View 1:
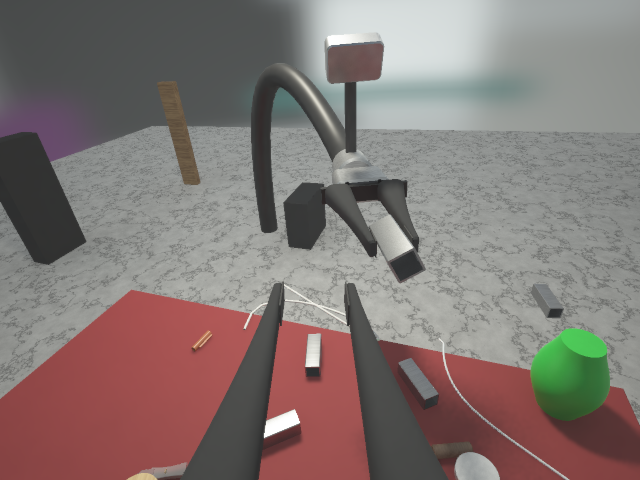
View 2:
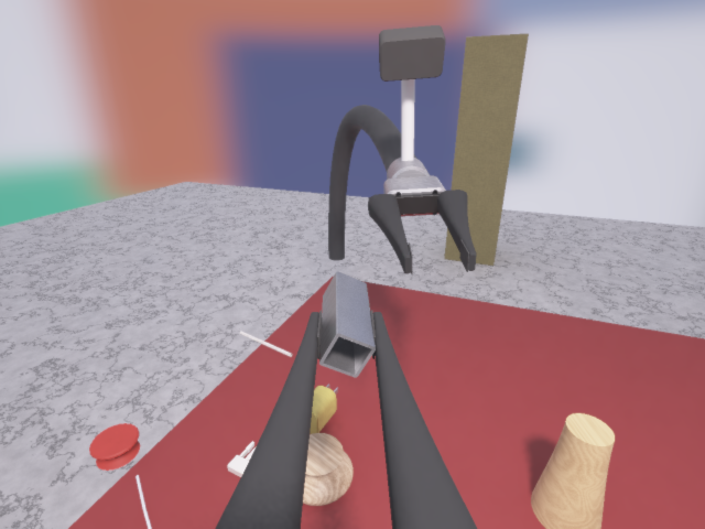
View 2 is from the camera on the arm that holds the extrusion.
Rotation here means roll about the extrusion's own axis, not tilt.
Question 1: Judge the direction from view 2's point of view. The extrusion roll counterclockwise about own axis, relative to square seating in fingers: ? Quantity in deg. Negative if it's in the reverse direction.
-27
